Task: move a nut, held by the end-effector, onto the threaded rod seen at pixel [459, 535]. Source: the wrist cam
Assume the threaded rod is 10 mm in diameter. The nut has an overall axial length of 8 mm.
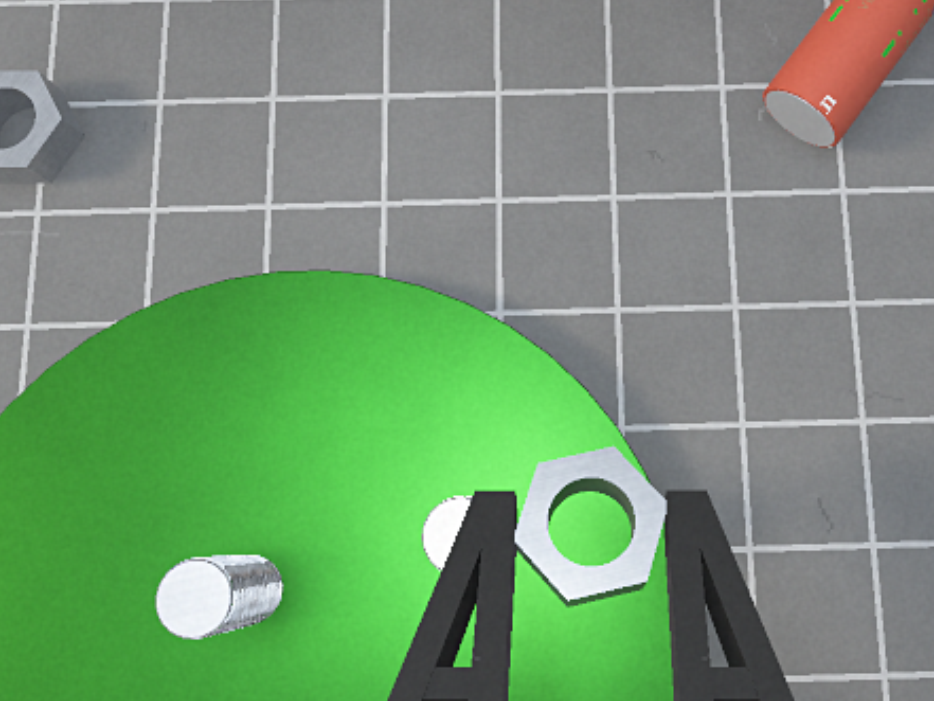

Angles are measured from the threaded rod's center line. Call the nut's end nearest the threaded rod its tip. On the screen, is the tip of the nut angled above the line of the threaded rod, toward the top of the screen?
No
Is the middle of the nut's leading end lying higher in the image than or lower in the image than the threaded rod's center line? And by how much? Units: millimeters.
Higher, 0.3 mm
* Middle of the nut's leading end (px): [589, 533]
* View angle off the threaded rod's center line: 6.7°
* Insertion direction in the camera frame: [0.00, 0.23, 0.97]
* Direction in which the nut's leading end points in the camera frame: [-0.02, 0.38, 0.93]
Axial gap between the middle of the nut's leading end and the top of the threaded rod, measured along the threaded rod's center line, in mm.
Can't tell exactly when looking along the axis: about 0 to 15 mm. A look from the side would help.
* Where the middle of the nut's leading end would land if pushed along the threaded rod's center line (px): [589, 533]
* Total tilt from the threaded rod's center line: 9.2°
